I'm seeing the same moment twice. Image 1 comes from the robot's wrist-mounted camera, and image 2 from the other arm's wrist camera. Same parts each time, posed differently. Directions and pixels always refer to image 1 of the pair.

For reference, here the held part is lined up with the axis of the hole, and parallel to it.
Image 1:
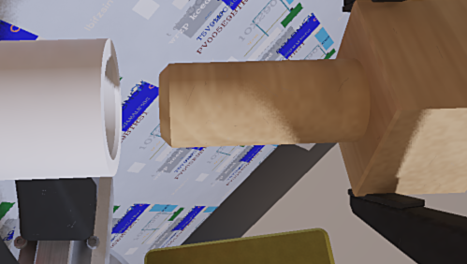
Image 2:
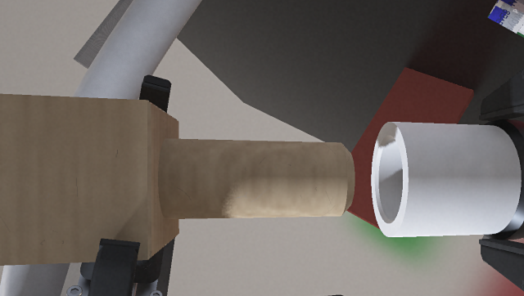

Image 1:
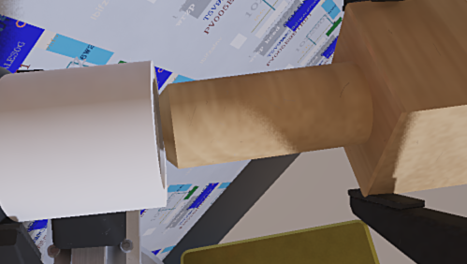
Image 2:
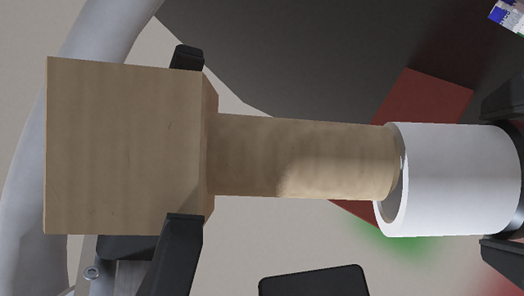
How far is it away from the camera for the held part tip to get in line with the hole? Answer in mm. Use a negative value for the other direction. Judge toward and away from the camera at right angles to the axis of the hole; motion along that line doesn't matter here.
-4.8
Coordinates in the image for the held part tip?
[162, 127]
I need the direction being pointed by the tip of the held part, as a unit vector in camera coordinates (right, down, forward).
[-0.99, 0.13, -0.05]

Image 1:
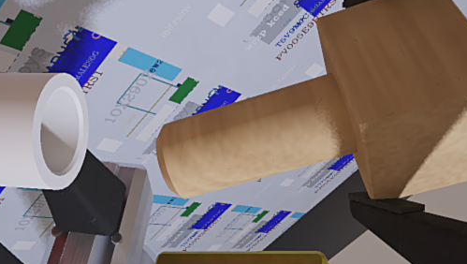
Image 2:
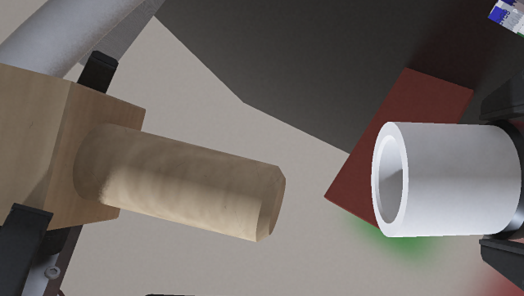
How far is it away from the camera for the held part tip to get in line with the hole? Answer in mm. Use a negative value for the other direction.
1.0
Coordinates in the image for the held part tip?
[167, 163]
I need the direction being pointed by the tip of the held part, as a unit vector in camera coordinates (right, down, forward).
[-0.94, 0.29, 0.19]

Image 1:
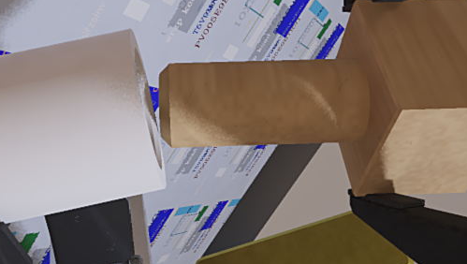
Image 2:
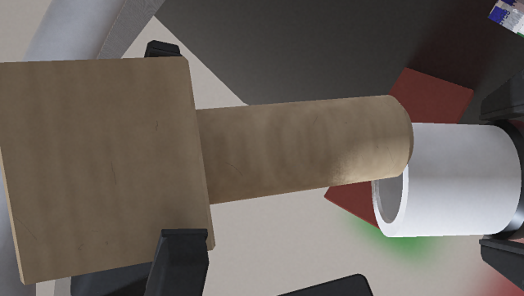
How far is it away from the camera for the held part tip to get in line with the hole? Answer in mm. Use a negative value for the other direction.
-14.0
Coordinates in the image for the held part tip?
[160, 105]
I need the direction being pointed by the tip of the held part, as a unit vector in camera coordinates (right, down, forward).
[-1.00, 0.03, -0.03]
